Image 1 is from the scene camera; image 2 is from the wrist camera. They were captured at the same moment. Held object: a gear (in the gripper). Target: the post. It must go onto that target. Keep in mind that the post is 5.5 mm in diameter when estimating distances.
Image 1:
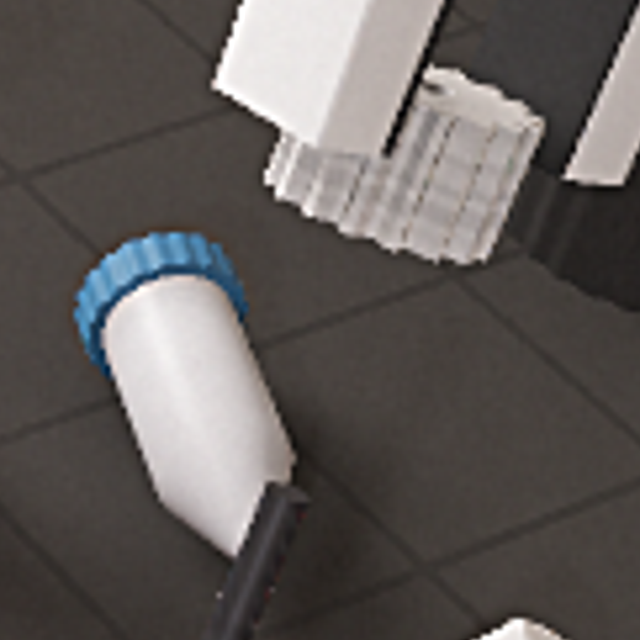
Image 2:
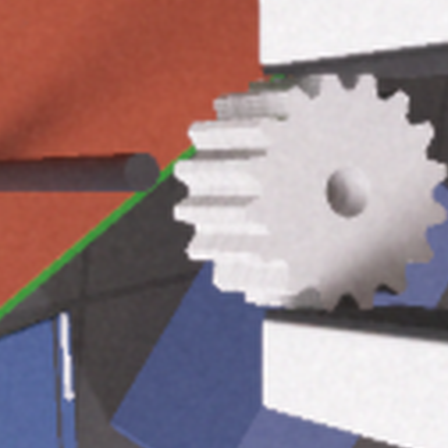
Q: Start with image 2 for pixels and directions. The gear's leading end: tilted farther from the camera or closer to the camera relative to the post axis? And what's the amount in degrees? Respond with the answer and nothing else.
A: 0°
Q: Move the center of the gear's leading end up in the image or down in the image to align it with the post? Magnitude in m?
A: Up, 0.0029 m
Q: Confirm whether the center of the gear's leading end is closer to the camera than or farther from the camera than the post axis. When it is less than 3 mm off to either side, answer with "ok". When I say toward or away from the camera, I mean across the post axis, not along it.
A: ok
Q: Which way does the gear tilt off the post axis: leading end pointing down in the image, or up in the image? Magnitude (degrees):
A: 0°
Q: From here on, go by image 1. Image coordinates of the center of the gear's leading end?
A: (376, 215)
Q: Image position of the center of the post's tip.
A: (287, 492)
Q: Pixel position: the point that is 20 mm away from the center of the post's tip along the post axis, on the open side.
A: (351, 338)
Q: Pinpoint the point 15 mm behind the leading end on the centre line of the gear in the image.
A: (428, 91)
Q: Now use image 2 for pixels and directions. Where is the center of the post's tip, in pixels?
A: (142, 172)
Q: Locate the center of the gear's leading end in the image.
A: (272, 192)
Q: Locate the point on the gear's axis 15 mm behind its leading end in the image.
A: (345, 191)
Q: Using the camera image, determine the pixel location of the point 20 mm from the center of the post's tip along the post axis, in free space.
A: (216, 169)
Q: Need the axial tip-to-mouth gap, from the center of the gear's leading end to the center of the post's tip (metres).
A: 0.0348 m
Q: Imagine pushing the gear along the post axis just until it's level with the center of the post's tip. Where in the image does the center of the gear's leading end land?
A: (136, 192)
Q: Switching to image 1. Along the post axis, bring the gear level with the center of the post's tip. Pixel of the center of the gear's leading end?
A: (264, 487)
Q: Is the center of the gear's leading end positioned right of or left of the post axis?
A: Left
